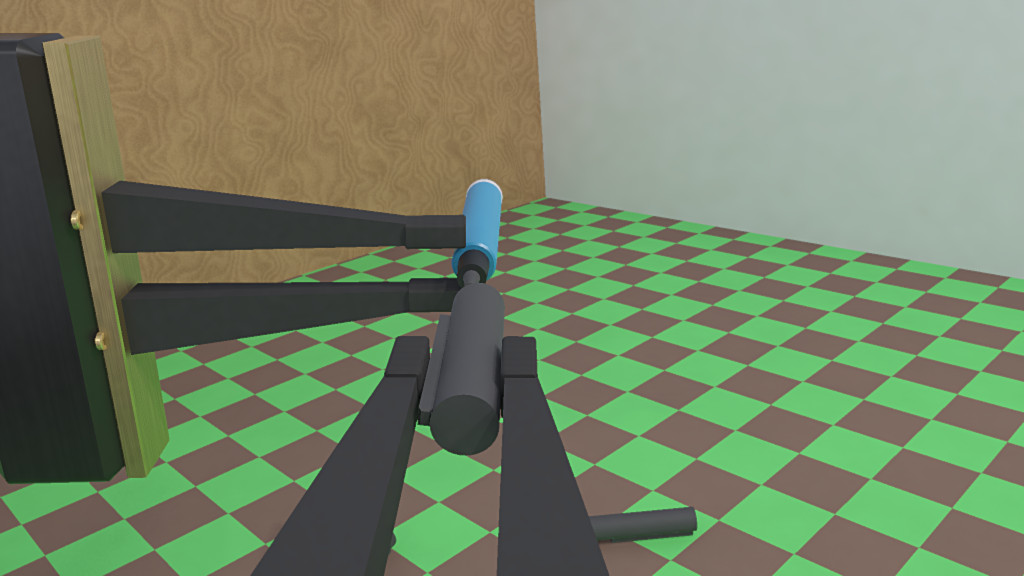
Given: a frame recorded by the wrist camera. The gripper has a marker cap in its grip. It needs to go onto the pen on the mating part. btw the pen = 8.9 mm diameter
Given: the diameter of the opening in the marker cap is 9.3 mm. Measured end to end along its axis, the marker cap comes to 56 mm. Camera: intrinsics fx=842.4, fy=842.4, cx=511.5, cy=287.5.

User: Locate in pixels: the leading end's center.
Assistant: (478, 306)
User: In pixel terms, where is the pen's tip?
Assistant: (470, 287)
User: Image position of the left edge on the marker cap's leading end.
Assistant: (453, 303)
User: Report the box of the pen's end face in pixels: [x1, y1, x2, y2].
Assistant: [465, 283, 475, 292]
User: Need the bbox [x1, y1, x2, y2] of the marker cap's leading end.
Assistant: [453, 282, 504, 330]
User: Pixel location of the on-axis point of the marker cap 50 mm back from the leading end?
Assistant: (466, 409)
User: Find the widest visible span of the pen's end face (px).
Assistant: 10 px
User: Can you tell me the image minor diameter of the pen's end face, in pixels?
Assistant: 9 px
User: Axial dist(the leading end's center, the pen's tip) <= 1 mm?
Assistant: no
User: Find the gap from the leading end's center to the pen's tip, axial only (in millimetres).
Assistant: 15.6 mm
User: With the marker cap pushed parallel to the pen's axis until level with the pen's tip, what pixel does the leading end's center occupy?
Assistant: (481, 283)
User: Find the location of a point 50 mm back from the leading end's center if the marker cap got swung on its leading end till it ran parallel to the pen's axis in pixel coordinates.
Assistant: (466, 410)
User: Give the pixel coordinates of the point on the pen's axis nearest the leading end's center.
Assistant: (466, 311)
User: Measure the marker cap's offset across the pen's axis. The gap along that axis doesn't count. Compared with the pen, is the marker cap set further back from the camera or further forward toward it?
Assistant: Further forward
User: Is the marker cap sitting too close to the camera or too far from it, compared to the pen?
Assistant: Too close
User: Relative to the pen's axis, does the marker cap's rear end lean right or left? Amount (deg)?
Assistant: 0 degrees
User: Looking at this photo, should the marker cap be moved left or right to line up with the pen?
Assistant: It should be moved left.
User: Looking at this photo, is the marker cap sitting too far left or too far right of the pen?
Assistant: It's sitting too far right.
